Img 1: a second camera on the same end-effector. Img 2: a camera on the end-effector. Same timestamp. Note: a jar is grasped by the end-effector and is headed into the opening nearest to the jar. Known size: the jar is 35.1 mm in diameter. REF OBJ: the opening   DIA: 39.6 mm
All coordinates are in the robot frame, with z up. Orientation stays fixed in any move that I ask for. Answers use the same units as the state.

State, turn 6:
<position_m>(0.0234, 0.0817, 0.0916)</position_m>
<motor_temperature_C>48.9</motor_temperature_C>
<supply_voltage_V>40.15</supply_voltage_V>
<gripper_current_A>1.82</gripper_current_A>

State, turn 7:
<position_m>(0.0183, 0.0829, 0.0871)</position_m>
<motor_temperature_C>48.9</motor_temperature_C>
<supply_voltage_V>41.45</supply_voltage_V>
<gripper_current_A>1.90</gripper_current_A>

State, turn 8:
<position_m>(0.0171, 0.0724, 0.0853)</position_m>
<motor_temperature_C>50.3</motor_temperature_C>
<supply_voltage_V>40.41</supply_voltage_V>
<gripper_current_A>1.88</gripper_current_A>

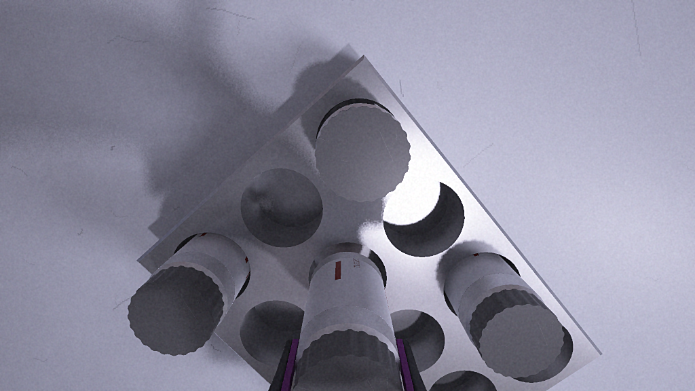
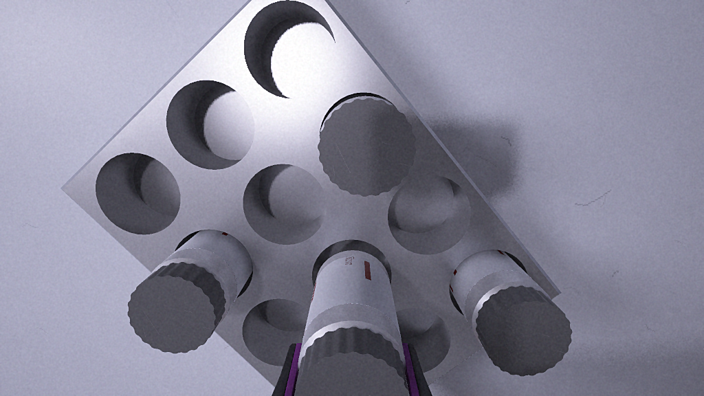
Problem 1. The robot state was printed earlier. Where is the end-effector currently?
(0.0171, 0.0724, 0.0853)
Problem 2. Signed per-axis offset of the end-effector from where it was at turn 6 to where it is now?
(-0.0063, -0.0093, -0.0063)
